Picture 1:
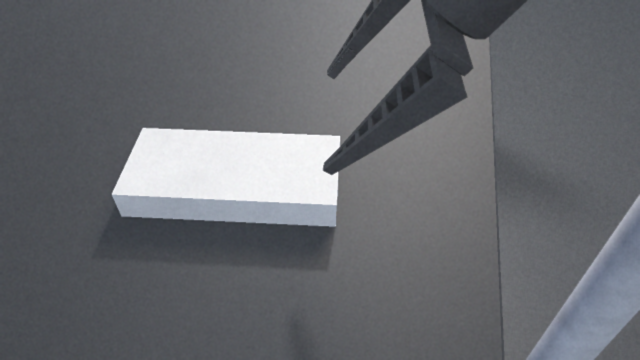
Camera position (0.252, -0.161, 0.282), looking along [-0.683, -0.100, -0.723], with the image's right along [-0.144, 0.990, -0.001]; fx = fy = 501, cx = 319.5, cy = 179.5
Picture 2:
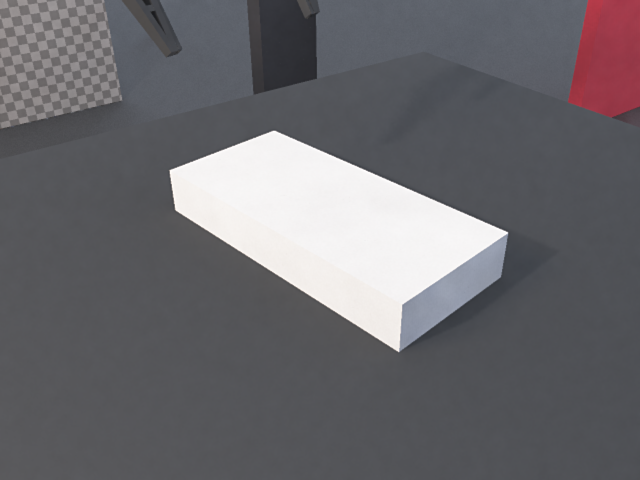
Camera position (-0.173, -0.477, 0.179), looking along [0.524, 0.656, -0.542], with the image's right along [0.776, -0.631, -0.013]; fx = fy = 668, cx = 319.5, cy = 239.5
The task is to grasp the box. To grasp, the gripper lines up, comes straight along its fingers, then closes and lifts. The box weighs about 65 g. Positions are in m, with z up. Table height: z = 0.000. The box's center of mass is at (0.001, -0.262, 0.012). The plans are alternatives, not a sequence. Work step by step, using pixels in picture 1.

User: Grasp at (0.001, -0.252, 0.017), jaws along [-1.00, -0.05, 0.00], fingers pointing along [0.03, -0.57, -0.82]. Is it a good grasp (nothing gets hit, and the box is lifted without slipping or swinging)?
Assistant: Open fingertips: (235, 213) and (257, 133)
Their height above the table: 0.017 m
Way in: clear.
The fingers overlap it by 0.010 m from their tips.
Width at the pads: 0.070 m
Once gripped, the pads press on it head-on.
Weight: about 65 g
Center of mass: (234, 174)
The pads can hold that.
Answer: Yes

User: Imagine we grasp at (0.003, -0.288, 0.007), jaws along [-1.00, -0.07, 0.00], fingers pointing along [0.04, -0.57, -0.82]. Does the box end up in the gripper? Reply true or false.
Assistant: Open fingertips: (187, 220) and (214, 140)
Their height above the table: 0.007 m
Way in: clear.
The fingers overlap it by 0.022 m from their tips.
Width at the pads: 0.070 m
Once gripped, the pads press on it head-on.
Weight: about 65 g
Center of mass: (234, 174)
The pads can hold that.
Answer: true

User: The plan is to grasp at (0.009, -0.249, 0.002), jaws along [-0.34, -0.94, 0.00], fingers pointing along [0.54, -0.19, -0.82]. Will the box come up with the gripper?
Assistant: Open fingertips: (205, 173) and (298, 212)
Their height above the table: 0.002 m
Way in: a finger hits the box at (313, 176).
Answer: No.
